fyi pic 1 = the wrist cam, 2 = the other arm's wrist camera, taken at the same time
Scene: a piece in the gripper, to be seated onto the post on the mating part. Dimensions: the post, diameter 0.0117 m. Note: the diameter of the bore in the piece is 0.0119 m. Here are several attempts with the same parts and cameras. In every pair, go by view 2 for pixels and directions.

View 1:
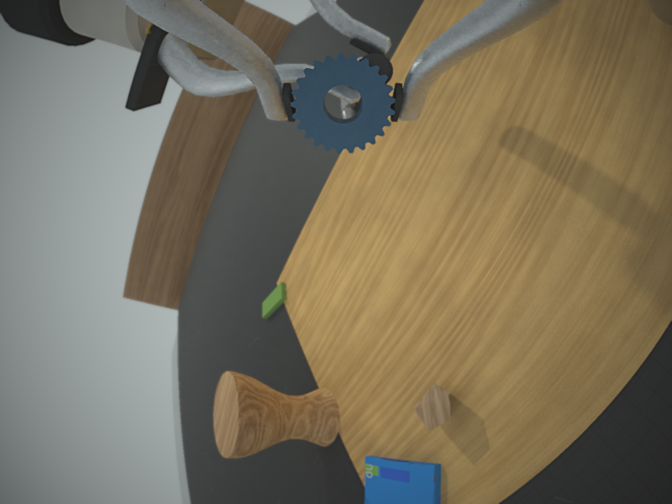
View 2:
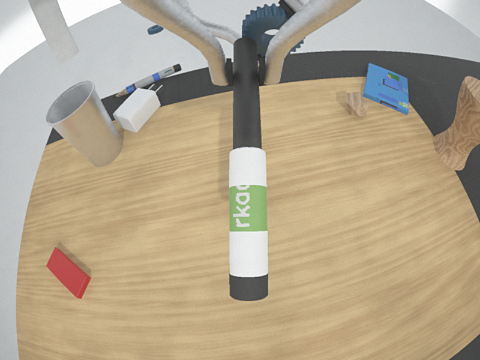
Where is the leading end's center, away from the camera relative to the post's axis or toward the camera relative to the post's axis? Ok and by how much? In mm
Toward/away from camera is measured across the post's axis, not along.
toward, 3 mm
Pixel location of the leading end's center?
[273, 38]
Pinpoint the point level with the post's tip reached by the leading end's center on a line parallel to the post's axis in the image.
[274, 39]
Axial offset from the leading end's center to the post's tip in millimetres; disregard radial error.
1 mm

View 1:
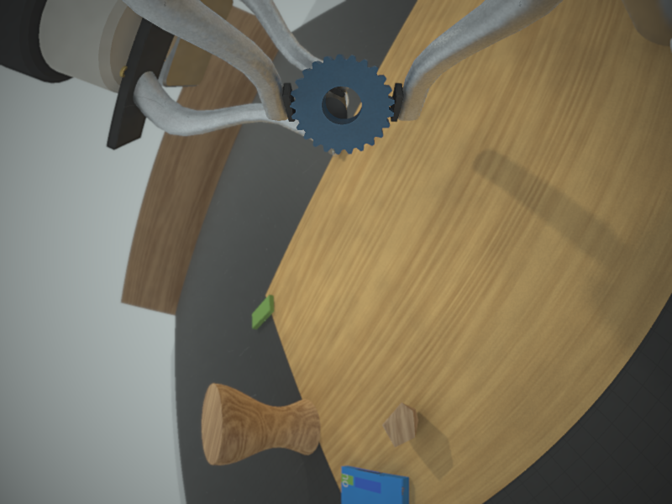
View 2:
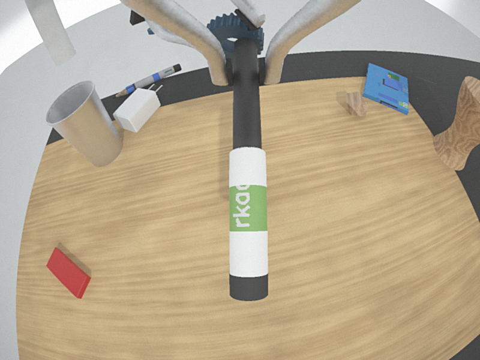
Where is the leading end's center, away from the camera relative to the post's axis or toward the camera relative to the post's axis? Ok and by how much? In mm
away, 2 mm
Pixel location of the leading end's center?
[232, 45]
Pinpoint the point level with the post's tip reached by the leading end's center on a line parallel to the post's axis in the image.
[232, 48]
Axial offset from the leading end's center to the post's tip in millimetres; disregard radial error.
2 mm
